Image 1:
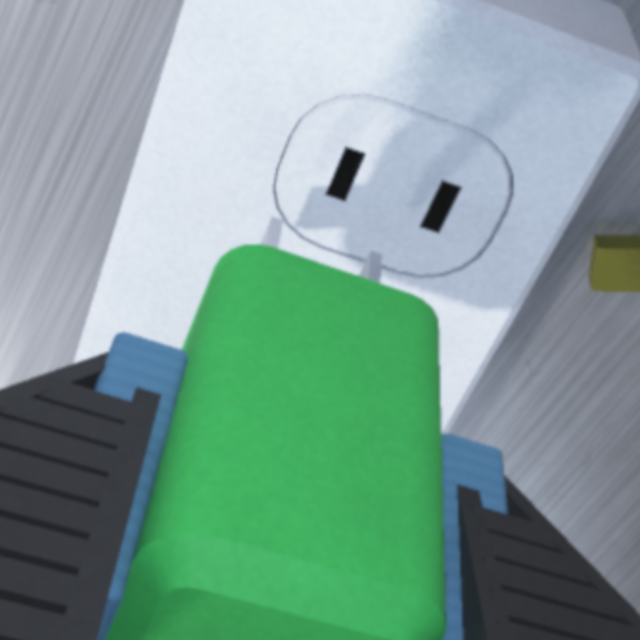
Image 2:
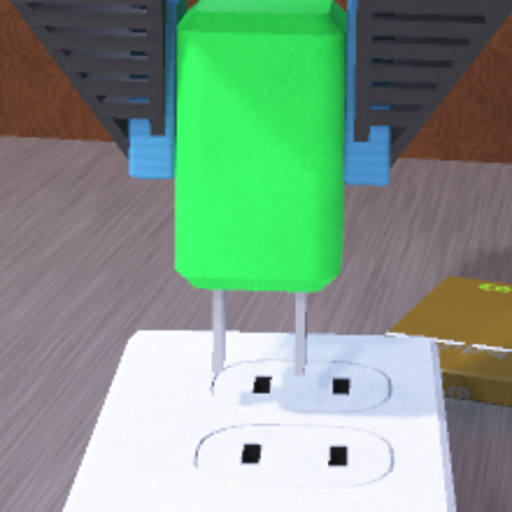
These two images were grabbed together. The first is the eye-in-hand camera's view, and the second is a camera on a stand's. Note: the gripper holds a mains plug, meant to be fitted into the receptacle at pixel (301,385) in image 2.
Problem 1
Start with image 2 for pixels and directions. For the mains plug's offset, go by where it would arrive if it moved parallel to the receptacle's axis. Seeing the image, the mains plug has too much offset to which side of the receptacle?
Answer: The left
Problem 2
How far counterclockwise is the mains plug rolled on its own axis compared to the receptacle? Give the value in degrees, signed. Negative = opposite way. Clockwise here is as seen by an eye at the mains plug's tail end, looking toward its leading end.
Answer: -1
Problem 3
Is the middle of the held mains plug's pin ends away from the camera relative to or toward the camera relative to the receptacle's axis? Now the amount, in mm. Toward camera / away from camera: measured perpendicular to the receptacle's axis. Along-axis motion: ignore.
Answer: toward, 8 mm
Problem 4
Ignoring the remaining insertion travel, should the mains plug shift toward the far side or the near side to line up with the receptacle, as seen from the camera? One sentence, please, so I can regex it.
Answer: It should shift toward the far side.
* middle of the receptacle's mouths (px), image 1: (393, 190)
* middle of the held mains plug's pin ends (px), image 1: (318, 253)
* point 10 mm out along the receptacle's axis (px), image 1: (391, 236)
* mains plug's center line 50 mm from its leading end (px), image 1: (271, 599)
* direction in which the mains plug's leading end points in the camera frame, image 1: [0.00, -0.54, 0.84]
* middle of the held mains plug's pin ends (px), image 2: (259, 368)
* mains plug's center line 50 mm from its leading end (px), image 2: (264, 53)
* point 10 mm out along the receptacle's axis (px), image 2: (303, 326)
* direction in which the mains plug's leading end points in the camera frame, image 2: [-0.03, 0.98, 0.19]
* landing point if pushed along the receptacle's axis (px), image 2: (259, 403)
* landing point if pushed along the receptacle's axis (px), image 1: (322, 227)
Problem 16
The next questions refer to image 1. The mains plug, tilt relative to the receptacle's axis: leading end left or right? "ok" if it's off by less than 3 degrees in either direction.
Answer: ok
